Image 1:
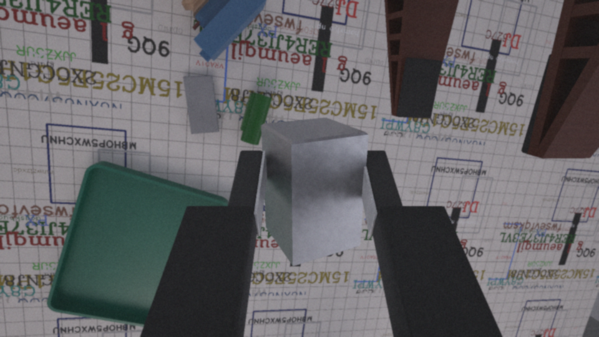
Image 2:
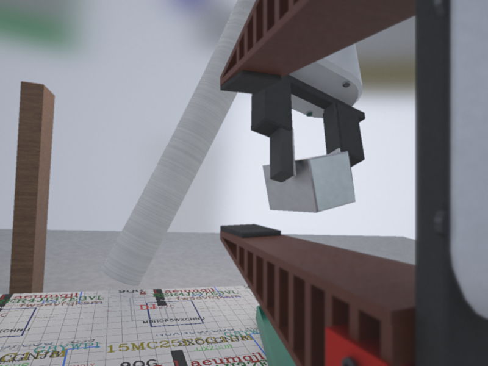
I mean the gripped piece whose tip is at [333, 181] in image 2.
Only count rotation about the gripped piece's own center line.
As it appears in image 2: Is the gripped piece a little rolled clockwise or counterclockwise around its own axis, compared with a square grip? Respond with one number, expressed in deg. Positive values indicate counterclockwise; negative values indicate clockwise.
25
